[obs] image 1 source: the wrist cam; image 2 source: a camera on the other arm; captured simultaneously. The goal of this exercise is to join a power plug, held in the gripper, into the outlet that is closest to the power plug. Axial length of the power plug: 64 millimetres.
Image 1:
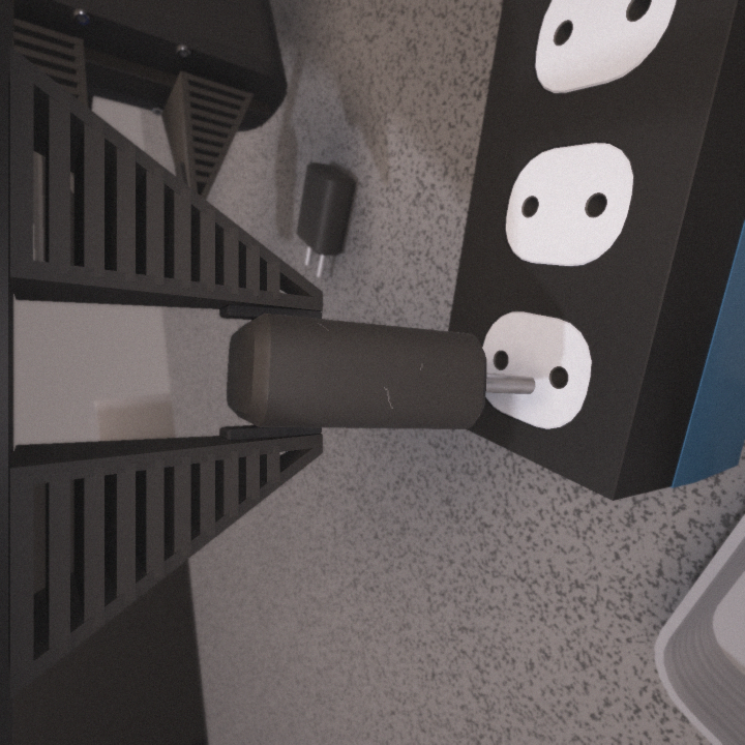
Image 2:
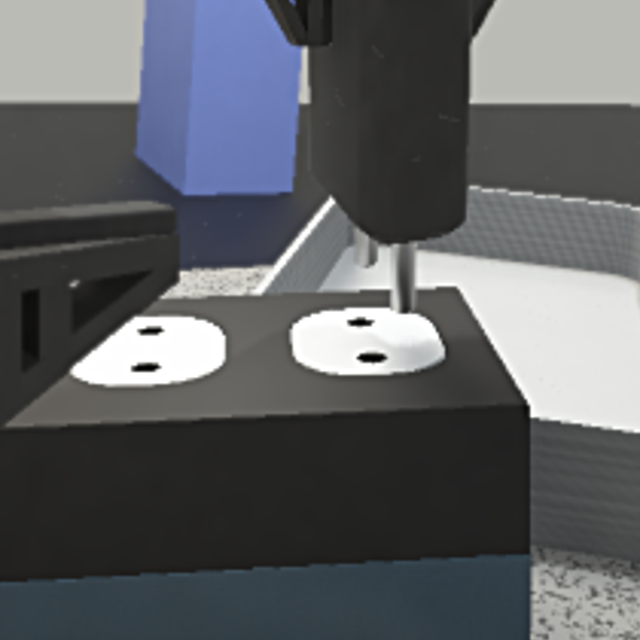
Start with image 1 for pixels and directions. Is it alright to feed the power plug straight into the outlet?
No. Tilt the power plug's back end 3° toward the bottom of the picture and 11° to the near side, pivoting on its tip. Roll it 14° clockwise, as seen from its back end. Move the power plug 4 mm toward the top of the picture and 1 mm to the far side. Then slide it straight in.
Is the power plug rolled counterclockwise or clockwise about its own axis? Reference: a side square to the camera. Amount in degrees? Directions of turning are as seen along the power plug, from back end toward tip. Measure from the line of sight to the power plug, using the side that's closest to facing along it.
1° counterclockwise
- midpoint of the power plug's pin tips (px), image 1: x=504, y=384
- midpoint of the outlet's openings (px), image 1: x=528, y=368
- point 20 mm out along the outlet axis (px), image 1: x=471, y=368
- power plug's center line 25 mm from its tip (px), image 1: x=414, y=379
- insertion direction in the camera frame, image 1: [0.83, 0.00, 0.55]
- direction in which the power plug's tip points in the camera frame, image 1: [0.92, 0.05, 0.39]
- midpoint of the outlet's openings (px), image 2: x=366, y=339
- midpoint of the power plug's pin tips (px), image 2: x=384, y=286
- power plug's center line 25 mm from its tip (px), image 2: x=385, y=163
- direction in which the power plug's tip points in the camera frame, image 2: [0.01, 0.95, 0.30]
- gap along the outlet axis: 10 mm
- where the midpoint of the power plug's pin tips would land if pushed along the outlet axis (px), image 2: x=384, y=335
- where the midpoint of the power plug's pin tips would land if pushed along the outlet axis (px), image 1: x=530, y=383
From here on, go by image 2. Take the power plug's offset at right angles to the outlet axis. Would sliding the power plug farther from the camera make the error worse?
Yes
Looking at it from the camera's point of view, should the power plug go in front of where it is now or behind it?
front
